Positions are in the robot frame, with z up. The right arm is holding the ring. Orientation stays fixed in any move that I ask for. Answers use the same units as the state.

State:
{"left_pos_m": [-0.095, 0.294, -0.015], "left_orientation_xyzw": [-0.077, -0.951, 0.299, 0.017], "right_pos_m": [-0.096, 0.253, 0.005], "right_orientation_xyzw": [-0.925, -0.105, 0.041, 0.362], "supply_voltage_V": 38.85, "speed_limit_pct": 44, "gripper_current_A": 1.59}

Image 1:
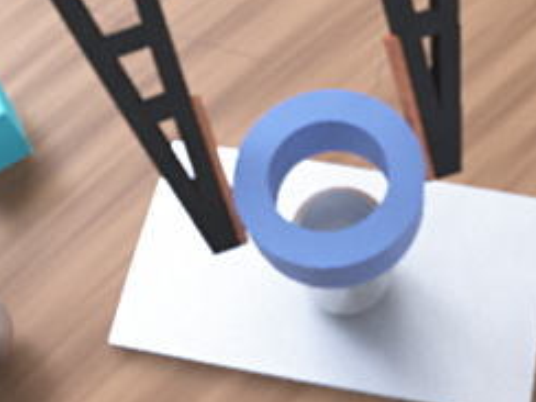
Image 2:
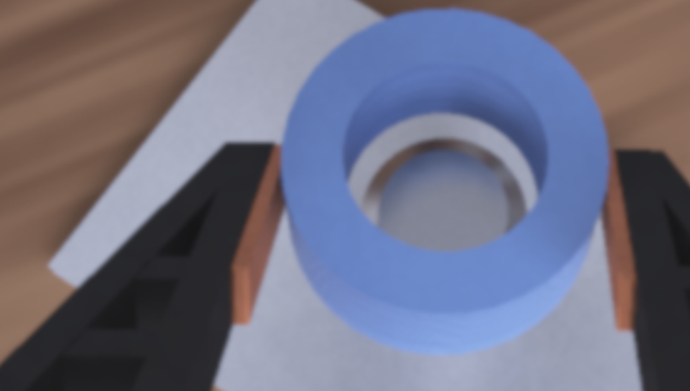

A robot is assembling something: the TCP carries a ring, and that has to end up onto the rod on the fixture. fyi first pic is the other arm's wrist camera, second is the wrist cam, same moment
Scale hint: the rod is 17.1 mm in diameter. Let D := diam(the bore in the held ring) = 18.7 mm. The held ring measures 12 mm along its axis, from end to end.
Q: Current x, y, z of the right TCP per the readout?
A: [-0.096, 0.253, 0.005]
